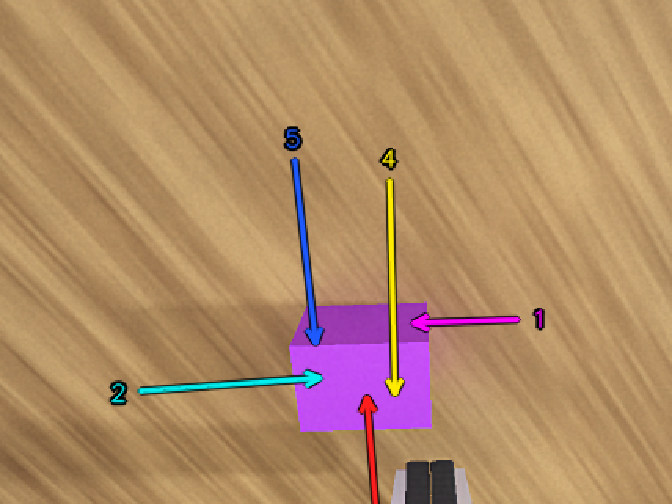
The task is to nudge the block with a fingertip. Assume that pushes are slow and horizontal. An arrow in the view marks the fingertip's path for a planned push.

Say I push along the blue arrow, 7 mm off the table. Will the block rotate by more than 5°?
Yes.
